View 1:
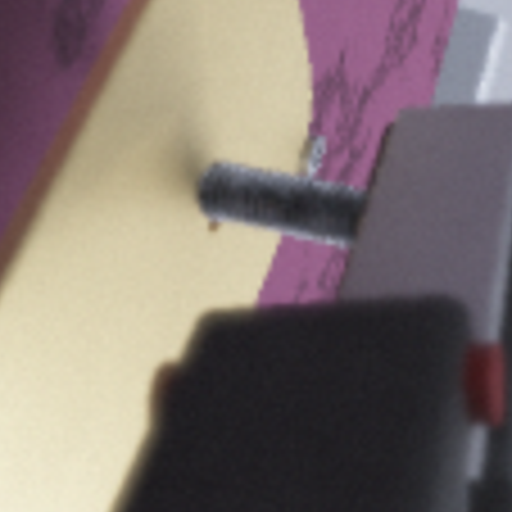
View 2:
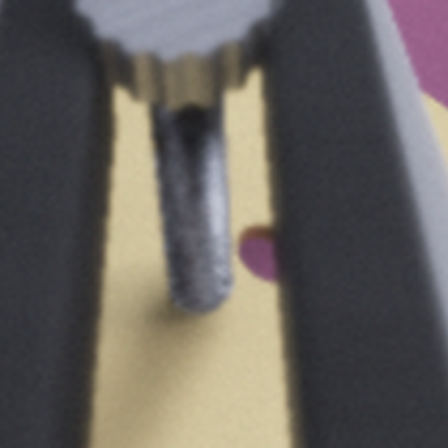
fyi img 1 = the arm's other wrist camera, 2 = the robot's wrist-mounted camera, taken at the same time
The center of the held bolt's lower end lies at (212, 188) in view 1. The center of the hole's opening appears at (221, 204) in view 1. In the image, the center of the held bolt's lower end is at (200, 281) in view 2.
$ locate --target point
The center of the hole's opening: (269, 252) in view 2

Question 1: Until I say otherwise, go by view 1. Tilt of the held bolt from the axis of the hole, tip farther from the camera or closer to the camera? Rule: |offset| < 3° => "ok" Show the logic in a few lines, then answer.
If it were straight, the held bolt would be seen about 74° from end-on
It's seen about 54° from end-on
Its rear end leans 74 - 54 = 20° closer to the camera, so its tip points farther from the camera
=> Farther

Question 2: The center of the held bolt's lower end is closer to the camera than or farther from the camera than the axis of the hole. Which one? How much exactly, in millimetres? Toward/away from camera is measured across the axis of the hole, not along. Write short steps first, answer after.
View 1: tip at (212, 188), hole at (221, 204)
View 2: tip at (200, 281), hole at (269, 252)
Let g be the gap along the axis, d the offset away from view 1's camera, and s the offset downward in view 1
s ≈ -1.3 mm
In view 1 it looks -1.3 mm out along the axis: 0.96 g + 0.27 d = -1.3
In view 2 it looks -4.4 mm out along the axis: 0.69 g + 0.66 d - 0.31 s = -4.4
Solving: g = 1.0 mm, d = -8.3 mm
=> Closer, 8.3 mm

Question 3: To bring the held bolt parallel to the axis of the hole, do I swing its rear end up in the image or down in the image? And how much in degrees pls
Down, 2°
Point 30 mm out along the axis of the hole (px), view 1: (494, 274)
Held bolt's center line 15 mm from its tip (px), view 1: (340, 214)
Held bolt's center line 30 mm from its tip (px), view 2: (183, 68)
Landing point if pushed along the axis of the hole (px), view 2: (197, 290)
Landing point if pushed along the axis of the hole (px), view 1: (202, 185)
